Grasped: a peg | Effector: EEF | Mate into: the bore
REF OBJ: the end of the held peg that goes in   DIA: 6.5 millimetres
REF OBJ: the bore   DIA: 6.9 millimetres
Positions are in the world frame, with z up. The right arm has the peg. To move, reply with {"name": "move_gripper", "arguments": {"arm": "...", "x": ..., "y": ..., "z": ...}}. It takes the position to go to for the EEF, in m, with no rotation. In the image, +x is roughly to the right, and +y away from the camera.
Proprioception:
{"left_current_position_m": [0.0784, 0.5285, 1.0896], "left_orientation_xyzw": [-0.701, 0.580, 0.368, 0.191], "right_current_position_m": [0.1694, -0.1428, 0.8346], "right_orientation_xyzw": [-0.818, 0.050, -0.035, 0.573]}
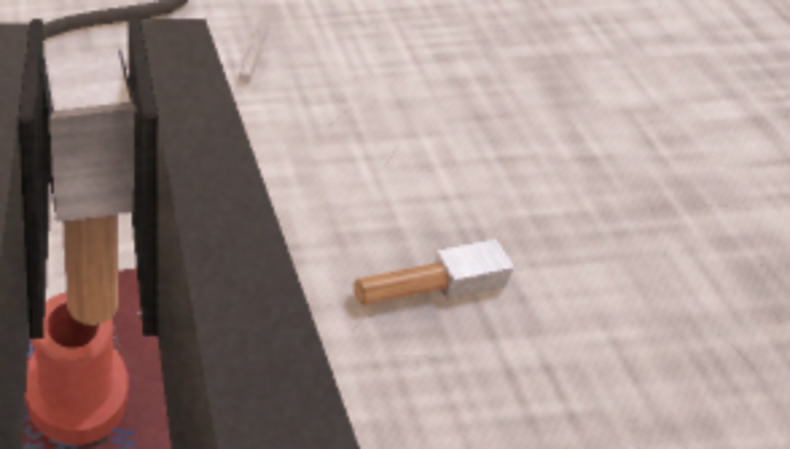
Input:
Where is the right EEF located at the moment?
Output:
[0.1694, -0.1428, 0.8346]

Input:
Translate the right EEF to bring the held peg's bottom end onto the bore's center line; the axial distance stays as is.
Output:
{"name": "move_gripper", "arguments": {"arm": "right", "x": 0.1669, "y": -0.1412, "z": 0.8346}}
